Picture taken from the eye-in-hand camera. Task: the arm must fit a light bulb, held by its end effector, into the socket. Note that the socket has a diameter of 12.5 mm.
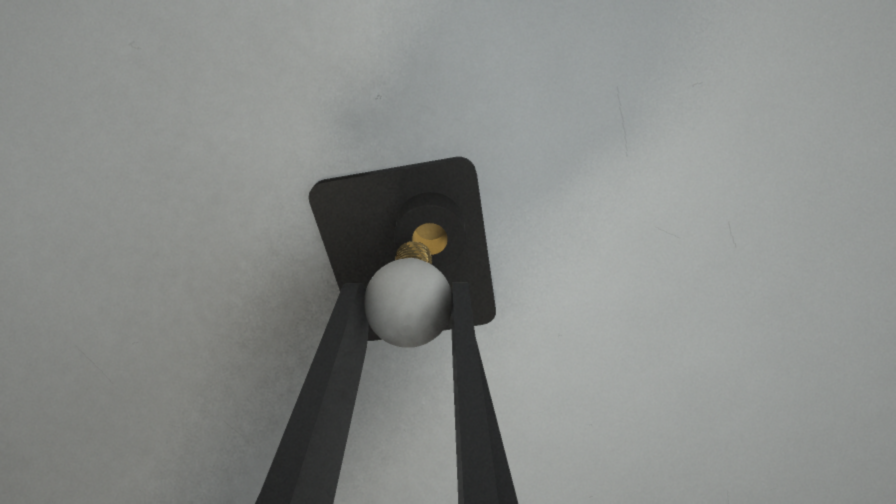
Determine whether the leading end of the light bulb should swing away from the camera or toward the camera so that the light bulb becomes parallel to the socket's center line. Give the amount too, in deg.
0°
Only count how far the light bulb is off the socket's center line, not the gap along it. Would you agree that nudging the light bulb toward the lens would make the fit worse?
No
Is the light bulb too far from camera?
Yes
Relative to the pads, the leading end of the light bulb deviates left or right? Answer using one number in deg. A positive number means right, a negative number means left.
0
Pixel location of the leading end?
(413, 256)
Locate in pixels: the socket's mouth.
(430, 239)
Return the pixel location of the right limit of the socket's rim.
(447, 240)
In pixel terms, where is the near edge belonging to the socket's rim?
(431, 223)
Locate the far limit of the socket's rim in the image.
(428, 254)
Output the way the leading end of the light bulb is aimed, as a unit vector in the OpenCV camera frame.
[-0.02, -0.47, 0.88]
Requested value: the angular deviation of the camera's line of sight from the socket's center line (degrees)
26°
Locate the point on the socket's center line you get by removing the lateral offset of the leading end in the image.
(429, 255)
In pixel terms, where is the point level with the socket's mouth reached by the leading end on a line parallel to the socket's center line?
(415, 240)
